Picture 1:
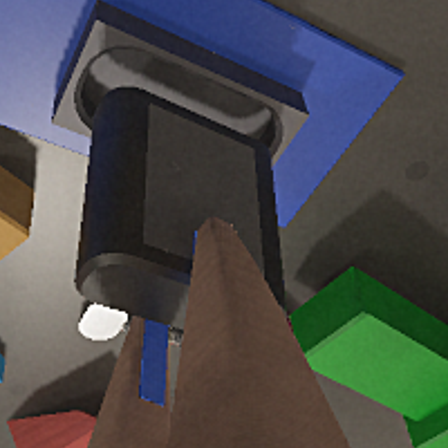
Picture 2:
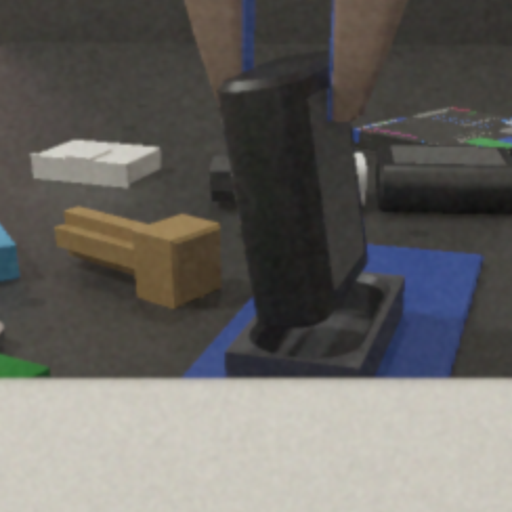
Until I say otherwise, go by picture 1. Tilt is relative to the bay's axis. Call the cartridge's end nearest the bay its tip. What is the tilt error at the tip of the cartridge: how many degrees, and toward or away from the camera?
8° toward the camera

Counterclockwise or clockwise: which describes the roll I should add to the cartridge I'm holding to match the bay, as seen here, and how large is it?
Counterclockwise, 2°.

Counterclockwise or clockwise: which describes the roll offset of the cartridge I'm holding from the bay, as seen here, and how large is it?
Clockwise, 2°.

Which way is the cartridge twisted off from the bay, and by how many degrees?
Clockwise, 2°

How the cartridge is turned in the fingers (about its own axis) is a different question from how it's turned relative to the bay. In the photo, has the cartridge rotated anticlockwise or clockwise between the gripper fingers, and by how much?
It has rotated 2° anticlockwise between the fingers.

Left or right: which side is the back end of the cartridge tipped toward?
Left

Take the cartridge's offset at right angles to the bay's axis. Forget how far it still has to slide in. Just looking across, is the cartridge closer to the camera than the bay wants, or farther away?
farther away
